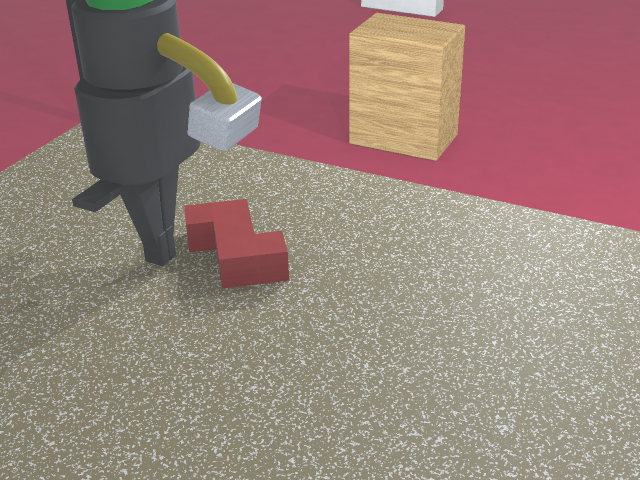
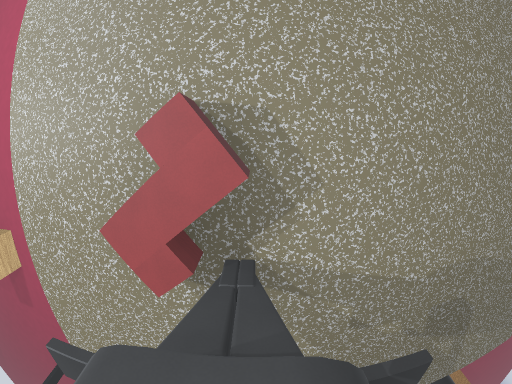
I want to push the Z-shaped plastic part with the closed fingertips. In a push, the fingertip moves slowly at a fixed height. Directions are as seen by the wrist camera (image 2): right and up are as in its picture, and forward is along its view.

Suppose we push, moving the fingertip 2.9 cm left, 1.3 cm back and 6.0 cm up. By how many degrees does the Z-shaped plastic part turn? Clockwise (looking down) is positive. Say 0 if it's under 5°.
-31
